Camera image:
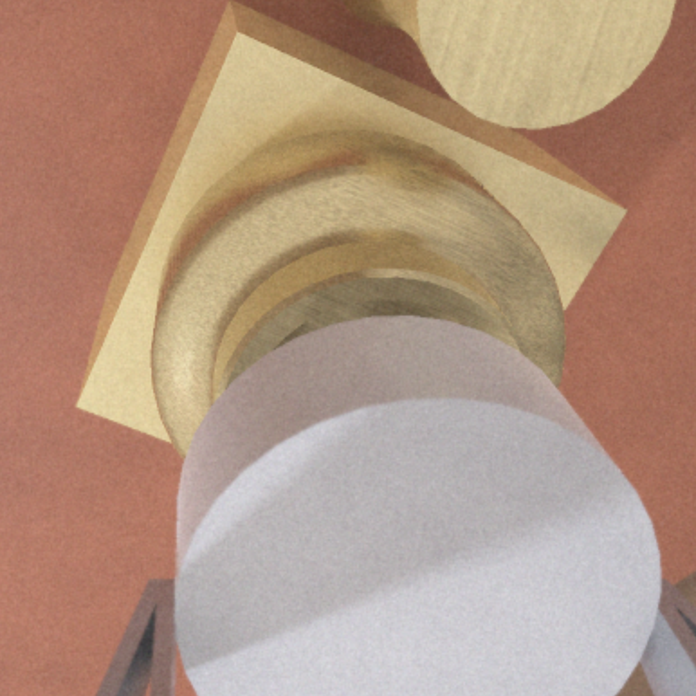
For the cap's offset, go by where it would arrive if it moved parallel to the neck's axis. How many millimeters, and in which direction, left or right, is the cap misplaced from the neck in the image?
3 mm, left
